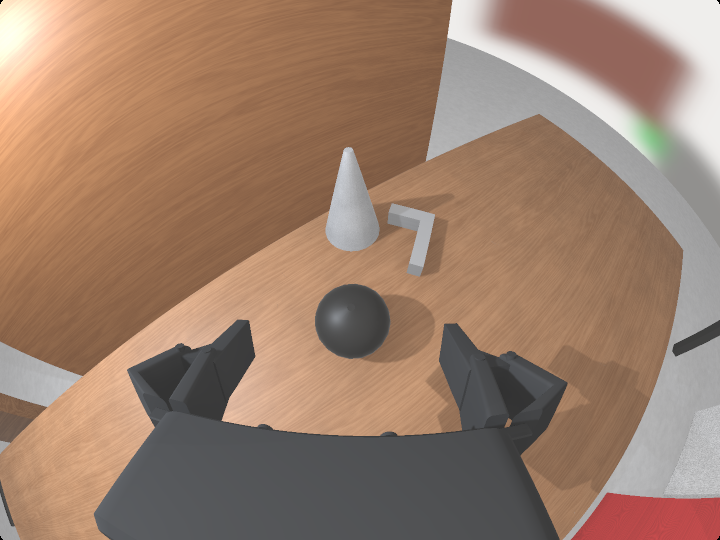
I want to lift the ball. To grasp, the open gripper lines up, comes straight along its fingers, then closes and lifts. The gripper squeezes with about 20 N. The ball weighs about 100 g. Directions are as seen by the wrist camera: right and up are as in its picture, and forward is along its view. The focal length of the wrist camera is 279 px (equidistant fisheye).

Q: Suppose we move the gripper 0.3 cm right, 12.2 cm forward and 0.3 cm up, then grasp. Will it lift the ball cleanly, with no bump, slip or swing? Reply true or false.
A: true

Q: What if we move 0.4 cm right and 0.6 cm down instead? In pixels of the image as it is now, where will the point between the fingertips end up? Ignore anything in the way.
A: (352, 354)

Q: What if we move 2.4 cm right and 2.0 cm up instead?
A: (391, 307)

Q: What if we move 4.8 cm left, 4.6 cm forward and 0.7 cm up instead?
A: (280, 315)

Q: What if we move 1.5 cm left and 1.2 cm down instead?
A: (317, 365)

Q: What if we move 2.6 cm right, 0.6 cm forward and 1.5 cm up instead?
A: (393, 313)

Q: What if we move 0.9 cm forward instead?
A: (345, 339)

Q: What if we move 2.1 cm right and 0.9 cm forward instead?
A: (383, 339)

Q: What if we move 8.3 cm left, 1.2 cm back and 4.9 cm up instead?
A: (189, 250)
